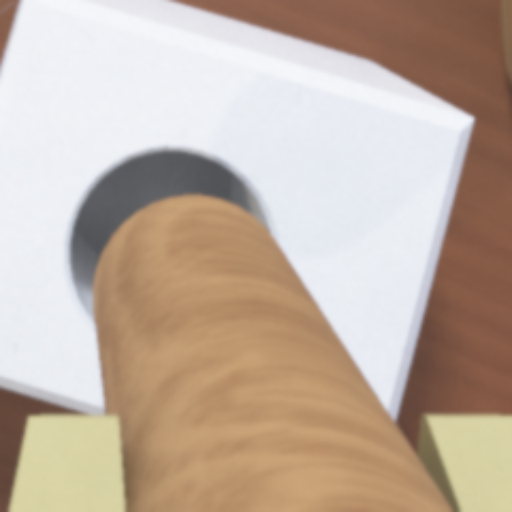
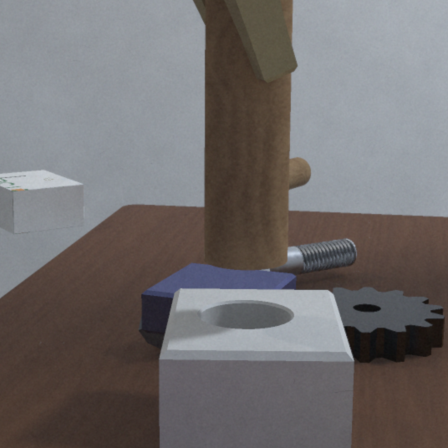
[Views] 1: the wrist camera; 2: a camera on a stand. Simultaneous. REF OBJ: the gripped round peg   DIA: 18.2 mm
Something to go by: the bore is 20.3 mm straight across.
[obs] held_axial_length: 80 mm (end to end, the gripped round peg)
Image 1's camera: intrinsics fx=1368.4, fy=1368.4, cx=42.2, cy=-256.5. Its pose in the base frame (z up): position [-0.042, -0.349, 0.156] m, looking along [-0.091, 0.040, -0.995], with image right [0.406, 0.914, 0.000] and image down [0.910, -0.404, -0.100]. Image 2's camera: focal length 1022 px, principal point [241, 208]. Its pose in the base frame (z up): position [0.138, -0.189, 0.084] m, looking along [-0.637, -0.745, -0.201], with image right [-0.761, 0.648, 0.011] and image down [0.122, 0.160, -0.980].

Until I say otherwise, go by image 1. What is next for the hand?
It's lined up and straight, so slide it straight in.
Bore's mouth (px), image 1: [172, 256]
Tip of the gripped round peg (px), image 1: [193, 299]
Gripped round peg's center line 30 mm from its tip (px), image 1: [242, 434]
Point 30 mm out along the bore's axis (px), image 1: [208, 363]
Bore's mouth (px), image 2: [245, 313]
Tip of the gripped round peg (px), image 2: [245, 259]
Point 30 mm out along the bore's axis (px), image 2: [247, 180]
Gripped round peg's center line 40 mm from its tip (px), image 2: [248, 74]
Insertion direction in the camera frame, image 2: [-0.01, 0.98, 0.20]
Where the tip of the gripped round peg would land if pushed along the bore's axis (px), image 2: [245, 315]
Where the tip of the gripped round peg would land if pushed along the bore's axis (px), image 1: [179, 260]
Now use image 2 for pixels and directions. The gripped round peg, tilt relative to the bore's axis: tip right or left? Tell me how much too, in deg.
0.0°
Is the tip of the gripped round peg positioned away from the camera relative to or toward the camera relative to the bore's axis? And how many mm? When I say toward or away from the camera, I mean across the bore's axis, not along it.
Toward, 0.8 mm
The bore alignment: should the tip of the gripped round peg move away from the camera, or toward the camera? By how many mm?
Away, 0.8 mm
